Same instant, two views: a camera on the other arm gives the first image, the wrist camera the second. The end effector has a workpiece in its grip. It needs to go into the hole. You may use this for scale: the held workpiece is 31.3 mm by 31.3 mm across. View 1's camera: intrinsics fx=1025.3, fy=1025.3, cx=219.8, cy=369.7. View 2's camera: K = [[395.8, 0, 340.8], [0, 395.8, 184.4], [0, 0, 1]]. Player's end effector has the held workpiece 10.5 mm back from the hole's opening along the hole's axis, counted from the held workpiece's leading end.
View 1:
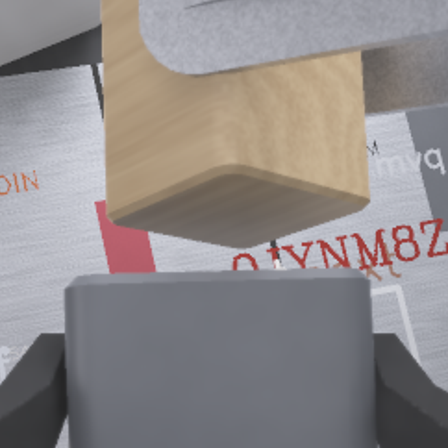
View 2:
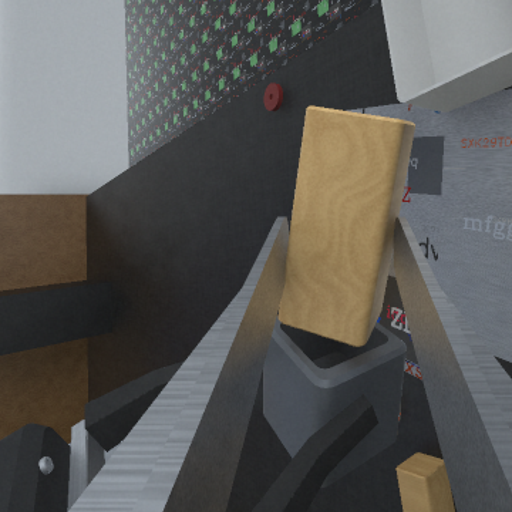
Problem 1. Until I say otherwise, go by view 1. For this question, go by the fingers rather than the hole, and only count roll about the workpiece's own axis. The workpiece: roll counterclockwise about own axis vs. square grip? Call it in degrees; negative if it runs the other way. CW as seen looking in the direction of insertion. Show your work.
Across its tip, its midline runs from (163, 199) to (303, 230)
Square in the fingers, that would run from (185, 192) to (282, 235)
So it's rolled about 17° clockwise
Final answer: -17

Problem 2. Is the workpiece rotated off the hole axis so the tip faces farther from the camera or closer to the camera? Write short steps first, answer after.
Tip at (237, 215)
20 mm back along its center line: (232, 94)
If it were straight, that would be at (232, 89)
The difference has a component of 4.4 px farther from the camera
At about 1.95 px/mm, that's 4.4 / 1.95 = 2.3 mm
Its tail end leans asin(2.3 / 20) = 7° that way, so its tip points closer to the camera
Final answer: Closer

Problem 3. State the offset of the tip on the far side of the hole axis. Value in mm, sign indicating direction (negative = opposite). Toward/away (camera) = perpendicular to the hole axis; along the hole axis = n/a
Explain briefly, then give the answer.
View 1: tip at (237, 215), hole at (211, 286)
View 2: tip at (332, 315), hole at (333, 331)
Let g be the gap along the axis, d the offset away from view 1's camera, and s the offset to the right in view 1
s ≈ 4.6 mm
In view 1 it looks 10.9 mm out along the axis: 0.99 g - 0.12 d = 10.9
In view 2 it looks -0.6 mm across the axis (right is positive): 0.85 d + 0.52 s = -0.6
Solving: g = 10.6 mm, d = -3.5 mm
Final answer: -3.5
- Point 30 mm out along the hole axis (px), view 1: (204, 100)
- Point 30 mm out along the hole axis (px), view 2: (337, 259)
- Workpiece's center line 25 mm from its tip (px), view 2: (343, 250)
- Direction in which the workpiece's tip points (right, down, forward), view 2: [-0.15, 0.97, 0.17]
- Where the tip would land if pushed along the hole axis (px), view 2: (330, 341)
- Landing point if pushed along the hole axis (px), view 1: (240, 282)

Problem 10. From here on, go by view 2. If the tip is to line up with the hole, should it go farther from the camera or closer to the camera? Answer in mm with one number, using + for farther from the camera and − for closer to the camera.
5.8

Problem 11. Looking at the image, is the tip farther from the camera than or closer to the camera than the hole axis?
Closer
